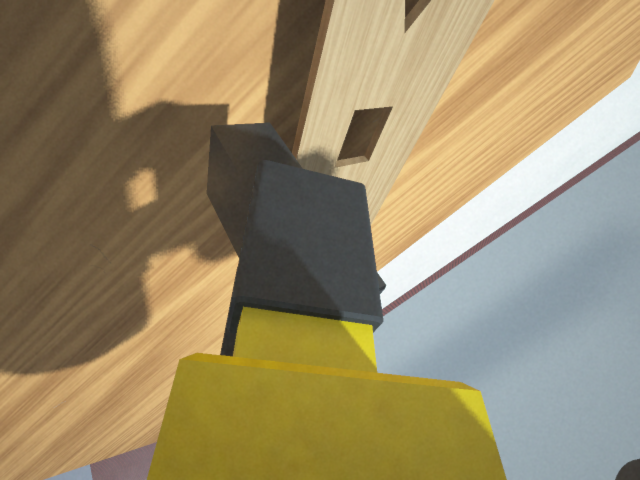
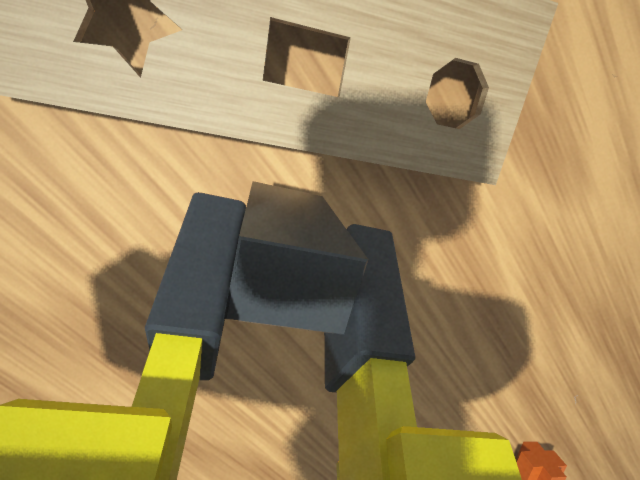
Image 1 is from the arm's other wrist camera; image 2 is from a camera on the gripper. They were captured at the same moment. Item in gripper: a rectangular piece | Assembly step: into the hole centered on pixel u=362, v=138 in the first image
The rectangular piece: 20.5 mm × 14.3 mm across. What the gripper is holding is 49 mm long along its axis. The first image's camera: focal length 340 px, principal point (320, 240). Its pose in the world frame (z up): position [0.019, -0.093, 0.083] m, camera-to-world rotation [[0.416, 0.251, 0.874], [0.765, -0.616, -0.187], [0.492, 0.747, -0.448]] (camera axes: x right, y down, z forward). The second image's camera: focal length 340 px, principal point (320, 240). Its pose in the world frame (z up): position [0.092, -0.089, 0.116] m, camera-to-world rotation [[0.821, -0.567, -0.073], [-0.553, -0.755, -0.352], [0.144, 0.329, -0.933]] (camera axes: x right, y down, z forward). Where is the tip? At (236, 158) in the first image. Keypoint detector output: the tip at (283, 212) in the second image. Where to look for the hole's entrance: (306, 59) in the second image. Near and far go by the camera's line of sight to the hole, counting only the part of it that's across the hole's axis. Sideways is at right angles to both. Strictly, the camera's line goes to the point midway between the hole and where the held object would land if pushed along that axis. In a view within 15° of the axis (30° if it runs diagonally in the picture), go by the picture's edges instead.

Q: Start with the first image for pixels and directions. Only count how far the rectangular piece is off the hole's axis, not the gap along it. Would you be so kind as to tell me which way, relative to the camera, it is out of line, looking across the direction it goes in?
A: Toward the camera
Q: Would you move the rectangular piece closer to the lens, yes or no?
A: No
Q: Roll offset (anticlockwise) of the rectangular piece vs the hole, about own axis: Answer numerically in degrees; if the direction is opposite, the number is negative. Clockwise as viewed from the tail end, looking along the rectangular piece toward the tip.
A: -3.3
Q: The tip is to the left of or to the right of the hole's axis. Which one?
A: Left
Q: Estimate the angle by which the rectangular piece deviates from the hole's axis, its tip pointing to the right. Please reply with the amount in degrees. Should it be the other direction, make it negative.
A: 0.0
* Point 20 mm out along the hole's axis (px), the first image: (401, 181)
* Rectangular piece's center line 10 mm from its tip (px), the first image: (252, 185)
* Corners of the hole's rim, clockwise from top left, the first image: (354, 110), (393, 106), (368, 161), (334, 167)
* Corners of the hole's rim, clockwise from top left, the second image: (270, 16), (350, 37), (339, 97), (262, 80)
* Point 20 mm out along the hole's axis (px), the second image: (317, 42)
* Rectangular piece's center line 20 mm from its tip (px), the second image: (286, 233)
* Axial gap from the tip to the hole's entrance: 0.1 mm
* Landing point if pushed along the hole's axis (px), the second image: (283, 212)
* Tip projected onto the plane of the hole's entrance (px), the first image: (235, 158)
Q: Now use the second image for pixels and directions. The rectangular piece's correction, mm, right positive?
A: 7.5 mm
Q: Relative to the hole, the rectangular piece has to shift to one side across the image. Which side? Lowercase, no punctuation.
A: right
